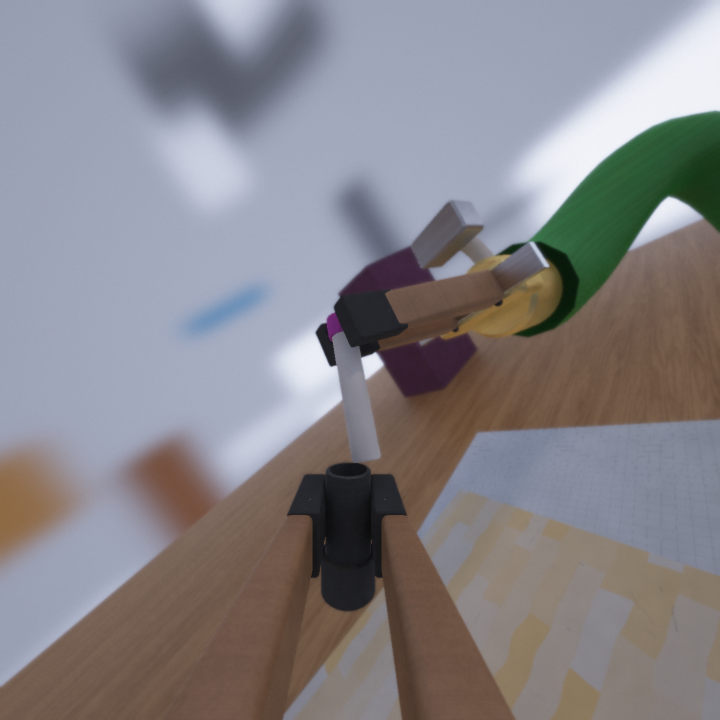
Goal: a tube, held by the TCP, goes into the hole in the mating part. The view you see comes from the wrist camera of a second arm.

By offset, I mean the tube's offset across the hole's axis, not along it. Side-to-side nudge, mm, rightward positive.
-7.1 mm
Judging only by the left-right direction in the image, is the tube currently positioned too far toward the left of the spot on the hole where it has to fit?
No
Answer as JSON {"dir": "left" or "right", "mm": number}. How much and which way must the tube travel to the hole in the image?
{"dir": "left", "mm": 7.1}
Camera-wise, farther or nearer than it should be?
Farther
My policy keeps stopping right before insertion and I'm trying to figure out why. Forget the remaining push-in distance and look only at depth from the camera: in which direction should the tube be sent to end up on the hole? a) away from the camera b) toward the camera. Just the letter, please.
b
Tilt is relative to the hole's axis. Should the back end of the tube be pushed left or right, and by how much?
Right, 10°
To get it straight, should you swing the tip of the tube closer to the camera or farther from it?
farther
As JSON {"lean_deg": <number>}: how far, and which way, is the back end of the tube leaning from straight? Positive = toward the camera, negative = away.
{"lean_deg": -17}
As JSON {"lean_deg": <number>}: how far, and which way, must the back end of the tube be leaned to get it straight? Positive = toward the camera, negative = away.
{"lean_deg": 17}
